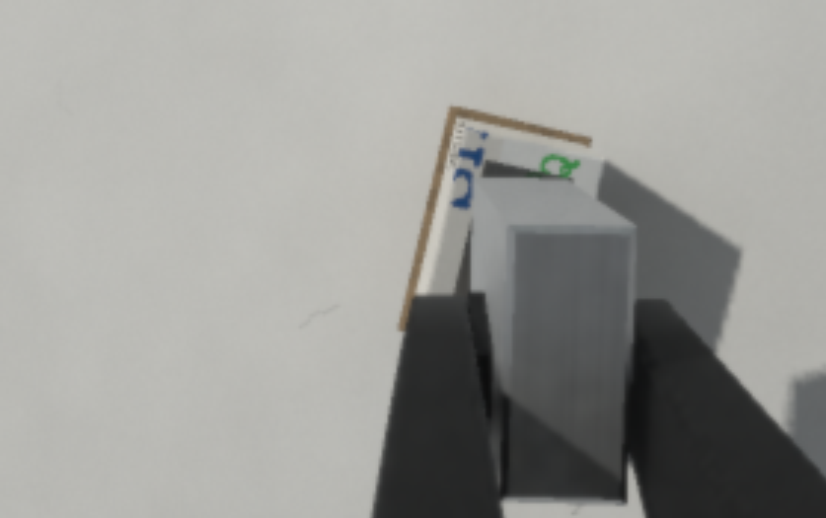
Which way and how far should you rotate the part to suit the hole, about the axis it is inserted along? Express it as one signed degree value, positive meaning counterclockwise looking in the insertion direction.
-12°
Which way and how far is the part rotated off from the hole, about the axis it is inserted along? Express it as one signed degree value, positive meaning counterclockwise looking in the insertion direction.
+12°
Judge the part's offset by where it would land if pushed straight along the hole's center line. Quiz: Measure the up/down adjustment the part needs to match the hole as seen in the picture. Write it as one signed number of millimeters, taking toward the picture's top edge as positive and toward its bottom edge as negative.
-1.0 mm
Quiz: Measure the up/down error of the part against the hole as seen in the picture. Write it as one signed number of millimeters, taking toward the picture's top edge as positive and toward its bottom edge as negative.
+1.0 mm
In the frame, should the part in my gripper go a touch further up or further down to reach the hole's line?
down
